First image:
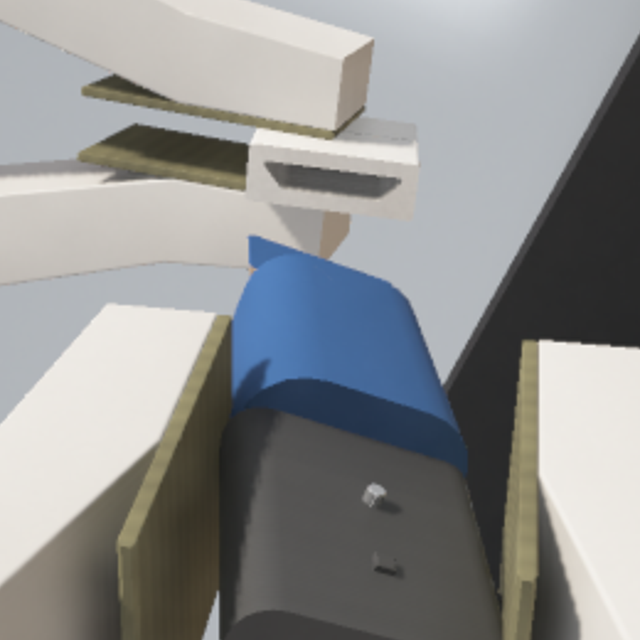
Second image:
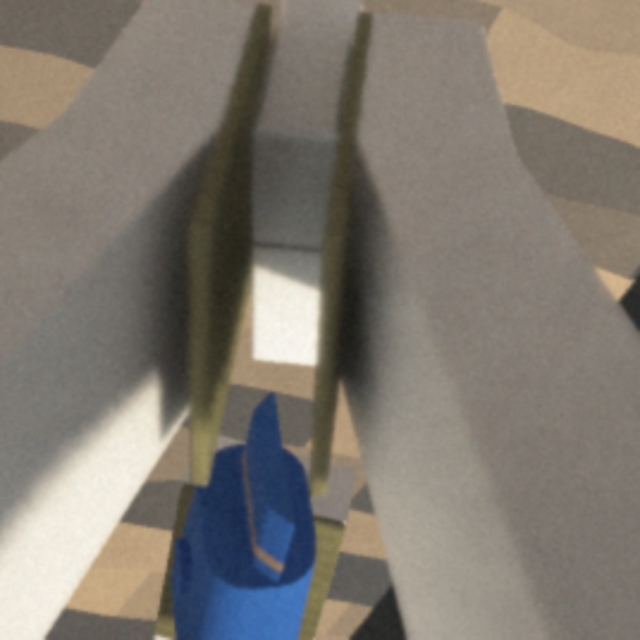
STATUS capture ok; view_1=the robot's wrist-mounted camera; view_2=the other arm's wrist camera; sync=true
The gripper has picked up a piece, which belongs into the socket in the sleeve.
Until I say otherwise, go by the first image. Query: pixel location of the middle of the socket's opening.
[332, 182]
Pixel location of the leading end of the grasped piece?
[316, 268]
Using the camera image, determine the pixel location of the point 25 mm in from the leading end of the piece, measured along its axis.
[335, 401]
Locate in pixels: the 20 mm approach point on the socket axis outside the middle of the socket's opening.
[323, 230]
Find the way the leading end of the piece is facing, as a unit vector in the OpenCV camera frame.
[-0.15, -0.50, 0.85]
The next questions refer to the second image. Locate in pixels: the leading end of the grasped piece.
[271, 456]
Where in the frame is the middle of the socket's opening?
[304, 278]
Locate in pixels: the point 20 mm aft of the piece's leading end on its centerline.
[247, 551]
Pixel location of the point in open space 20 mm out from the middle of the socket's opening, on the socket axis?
[300, 429]
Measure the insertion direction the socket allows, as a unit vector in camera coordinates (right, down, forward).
[0.05, -0.79, -0.61]
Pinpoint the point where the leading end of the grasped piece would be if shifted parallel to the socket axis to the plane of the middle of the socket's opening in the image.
[273, 277]
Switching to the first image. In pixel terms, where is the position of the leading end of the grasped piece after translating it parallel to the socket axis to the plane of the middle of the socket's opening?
[327, 206]
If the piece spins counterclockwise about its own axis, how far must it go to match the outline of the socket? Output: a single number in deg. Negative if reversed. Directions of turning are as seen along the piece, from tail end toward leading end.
15
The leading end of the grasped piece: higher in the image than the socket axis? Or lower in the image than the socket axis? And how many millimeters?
2.6 mm lower
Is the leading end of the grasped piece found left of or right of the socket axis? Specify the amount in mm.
0.6 mm left
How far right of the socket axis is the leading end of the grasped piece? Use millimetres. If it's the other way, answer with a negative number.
-0.6
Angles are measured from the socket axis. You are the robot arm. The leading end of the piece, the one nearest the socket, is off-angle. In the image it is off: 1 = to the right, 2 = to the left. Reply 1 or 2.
2
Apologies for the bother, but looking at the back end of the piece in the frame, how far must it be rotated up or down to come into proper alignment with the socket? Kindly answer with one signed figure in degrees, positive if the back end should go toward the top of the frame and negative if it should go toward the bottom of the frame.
+9°
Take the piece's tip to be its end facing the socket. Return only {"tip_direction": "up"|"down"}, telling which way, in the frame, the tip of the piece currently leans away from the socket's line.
{"tip_direction": "up"}
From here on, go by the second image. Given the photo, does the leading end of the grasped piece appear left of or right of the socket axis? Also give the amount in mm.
2.6 mm left
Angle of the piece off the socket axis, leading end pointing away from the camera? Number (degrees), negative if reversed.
-8
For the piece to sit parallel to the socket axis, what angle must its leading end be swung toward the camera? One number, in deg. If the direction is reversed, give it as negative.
-8
